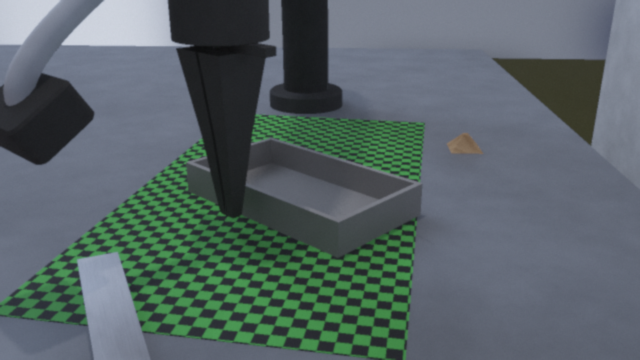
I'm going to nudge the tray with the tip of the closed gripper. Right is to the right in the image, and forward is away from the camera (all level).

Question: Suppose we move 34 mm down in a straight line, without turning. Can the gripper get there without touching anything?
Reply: No
